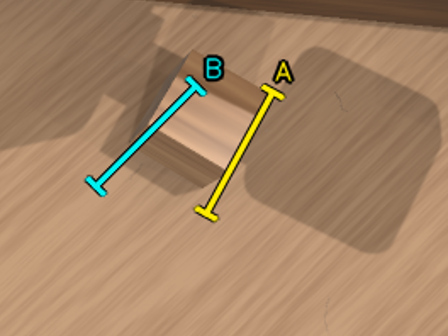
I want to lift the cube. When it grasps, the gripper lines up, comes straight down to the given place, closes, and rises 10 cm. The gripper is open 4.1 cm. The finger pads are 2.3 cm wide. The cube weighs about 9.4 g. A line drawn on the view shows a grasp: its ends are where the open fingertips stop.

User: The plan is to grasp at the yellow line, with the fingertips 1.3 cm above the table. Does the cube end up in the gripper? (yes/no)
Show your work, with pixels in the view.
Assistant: Open fingertips: (206, 213) and (272, 92)
Way in: clear.
The fingers overlap it by 1.2 cm from their tips.
Width at the pads: 2.5 cm
Once gripped, the pads press on it head-on.
Weight: about 9.4 g
Center of mass: (197, 121), 1.0 cm horizontally from the middle of where it's gripped
The pads can hold that.
Answer: yes
